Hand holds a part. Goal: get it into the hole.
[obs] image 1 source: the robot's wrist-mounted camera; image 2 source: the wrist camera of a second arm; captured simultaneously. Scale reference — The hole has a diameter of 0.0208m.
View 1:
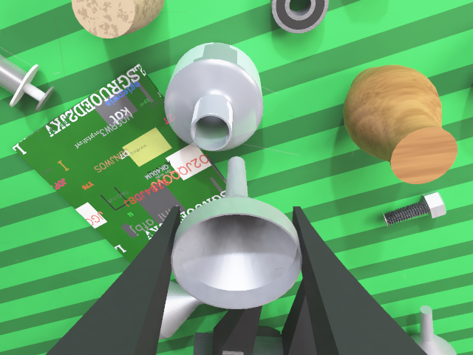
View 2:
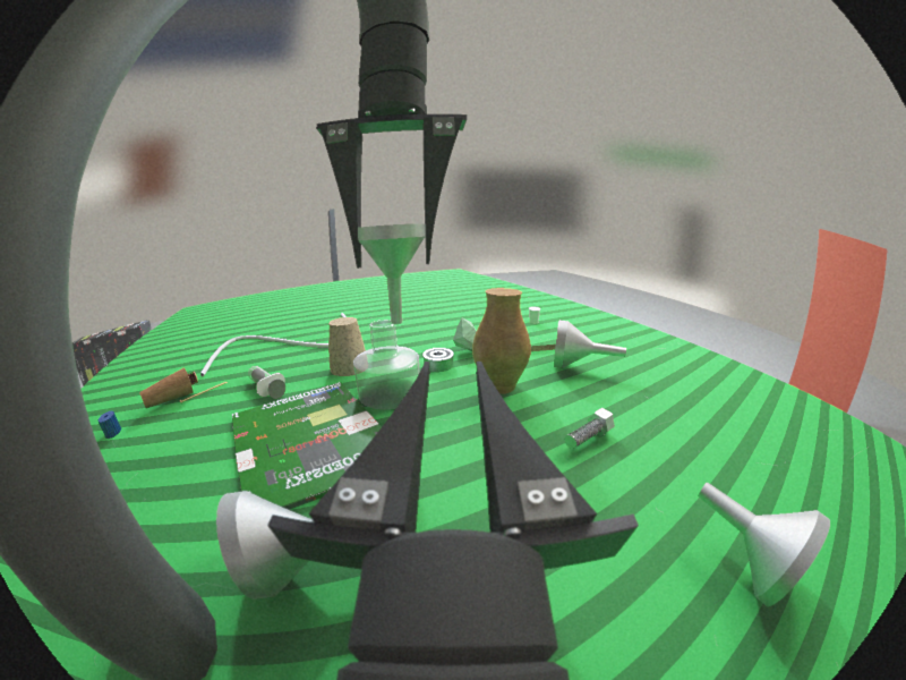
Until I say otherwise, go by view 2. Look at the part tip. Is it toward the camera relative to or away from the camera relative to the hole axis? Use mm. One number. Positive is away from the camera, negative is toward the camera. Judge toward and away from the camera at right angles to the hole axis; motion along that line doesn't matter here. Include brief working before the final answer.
View 2: leading end at (396, 322), hole at (382, 323)
View 1: leading end at (236, 163), hole at (211, 132)
Let g be the gap along the axis, d the offset away from view 2's camera, and s the offset to the right in view 2
s ≈ 12.4 mm
In view 2 it looks -0.6 mm out along the axis: 0.96 g + 0.29 d - 0.01 s = -0.6
In view 1 it looks 15.7 mm out along the axis: 0.45 g - 0.87 d - 0.21 s = 15.7
Solving: g = 5.1 mm, d = -18.4 mm
Answer: -18.4

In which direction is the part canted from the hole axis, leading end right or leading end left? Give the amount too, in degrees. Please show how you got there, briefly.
Leading end at (396, 322)
50 mm back along its center line: (393, 263)
If it were straight, that would be at (393, 263)
The difference has a component of 0.0 px right
At about 1.24 px/mm, that's 0.0 / 1.24 = 0.0 mm
Its tail end leans asin(0.0 / 50) = 0° that way
Answer: 0°

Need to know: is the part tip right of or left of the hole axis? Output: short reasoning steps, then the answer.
Leading end at (396, 322), hole at (382, 323)
Gap along the axis ≈ 5.0 mm
Pushed straight in, it lands at (397, 328)
Its miss has a component of 14.1 px right
Scale that way ≈ 1.14 px/mm
Offset = 14.1 / 1.14 = 12.4 mm
Answer: right
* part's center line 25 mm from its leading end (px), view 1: (236, 188)
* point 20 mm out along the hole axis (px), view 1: (209, 150)
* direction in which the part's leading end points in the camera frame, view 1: [0.00, -0.54, 0.84]
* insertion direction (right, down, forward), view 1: [0.00, -0.54, 0.84]
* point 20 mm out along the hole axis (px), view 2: (380, 301)
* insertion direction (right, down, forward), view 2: [0.01, 0.94, 0.35]
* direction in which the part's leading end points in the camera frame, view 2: [0.01, 0.94, 0.35]
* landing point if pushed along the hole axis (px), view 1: (236, 159)
